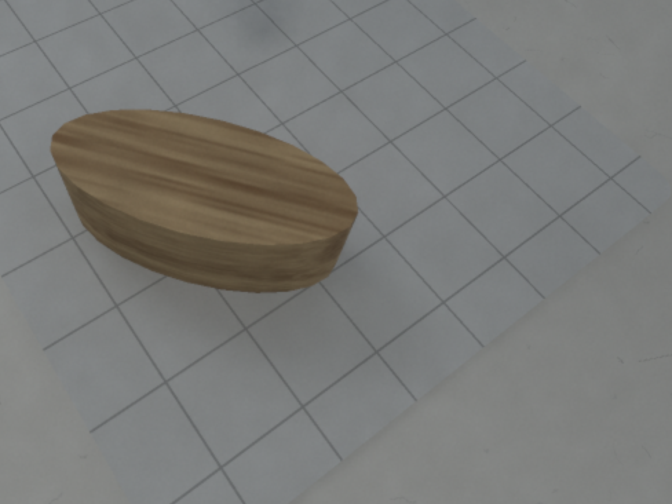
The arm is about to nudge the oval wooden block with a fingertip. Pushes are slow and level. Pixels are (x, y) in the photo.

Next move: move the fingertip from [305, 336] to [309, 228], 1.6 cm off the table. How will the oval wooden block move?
It slides, and turns counterclockwise by about 35° (seen from above).
